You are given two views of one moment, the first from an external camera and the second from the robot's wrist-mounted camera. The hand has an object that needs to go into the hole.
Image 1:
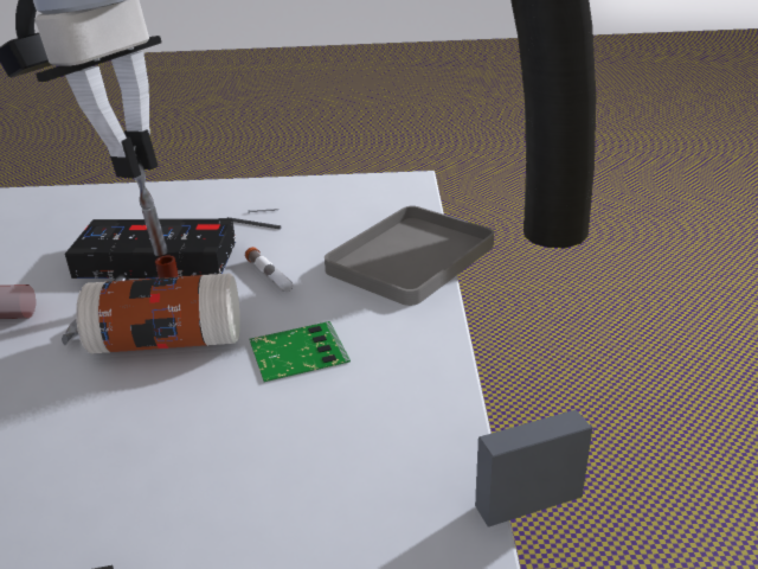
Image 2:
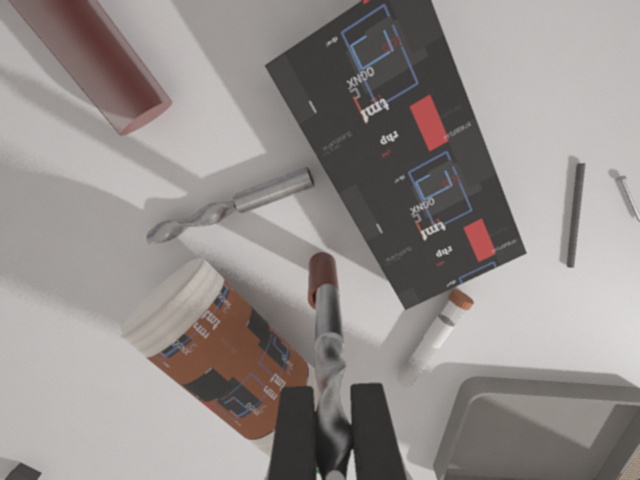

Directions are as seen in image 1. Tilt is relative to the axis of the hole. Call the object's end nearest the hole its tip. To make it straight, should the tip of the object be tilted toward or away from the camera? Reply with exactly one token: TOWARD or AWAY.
AWAY
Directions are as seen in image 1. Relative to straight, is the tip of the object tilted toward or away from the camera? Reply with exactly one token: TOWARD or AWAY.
TOWARD
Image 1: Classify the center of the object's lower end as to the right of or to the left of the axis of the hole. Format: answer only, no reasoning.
Left
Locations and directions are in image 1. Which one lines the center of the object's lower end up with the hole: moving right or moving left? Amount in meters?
Right, 0.0019 m
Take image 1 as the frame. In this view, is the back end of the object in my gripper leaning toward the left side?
Yes
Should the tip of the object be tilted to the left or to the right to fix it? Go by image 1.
The tip should be tilted to the left.
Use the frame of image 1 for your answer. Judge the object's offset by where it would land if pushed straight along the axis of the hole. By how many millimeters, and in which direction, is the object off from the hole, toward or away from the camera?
5.2 mm away from the camera
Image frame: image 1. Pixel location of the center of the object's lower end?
(161, 253)
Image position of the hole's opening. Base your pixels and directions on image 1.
(165, 260)
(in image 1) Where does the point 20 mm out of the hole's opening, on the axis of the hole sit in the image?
(160, 239)
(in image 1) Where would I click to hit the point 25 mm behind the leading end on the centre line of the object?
(153, 227)
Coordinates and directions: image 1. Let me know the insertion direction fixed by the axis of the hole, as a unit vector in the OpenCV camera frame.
[0.03, 0.85, 0.52]
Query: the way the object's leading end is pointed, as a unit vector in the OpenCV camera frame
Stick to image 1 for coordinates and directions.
[0.12, 0.87, 0.48]
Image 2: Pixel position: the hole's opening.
(323, 298)
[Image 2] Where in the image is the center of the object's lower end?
(327, 293)
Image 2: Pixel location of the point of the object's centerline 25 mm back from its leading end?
(328, 320)
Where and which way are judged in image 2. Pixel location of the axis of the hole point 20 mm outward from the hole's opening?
(324, 322)
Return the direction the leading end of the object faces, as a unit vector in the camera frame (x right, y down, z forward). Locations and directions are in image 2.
[0.00, -0.31, 0.95]
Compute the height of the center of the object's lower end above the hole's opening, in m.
0.0040 m
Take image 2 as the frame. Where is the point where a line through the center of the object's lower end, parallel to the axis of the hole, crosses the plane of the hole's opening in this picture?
(327, 289)
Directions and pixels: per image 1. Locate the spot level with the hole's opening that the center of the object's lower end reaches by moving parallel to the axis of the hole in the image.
(162, 257)
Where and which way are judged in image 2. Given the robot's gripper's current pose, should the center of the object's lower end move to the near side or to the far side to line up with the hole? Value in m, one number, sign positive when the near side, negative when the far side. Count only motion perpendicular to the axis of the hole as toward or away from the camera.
-0.0051
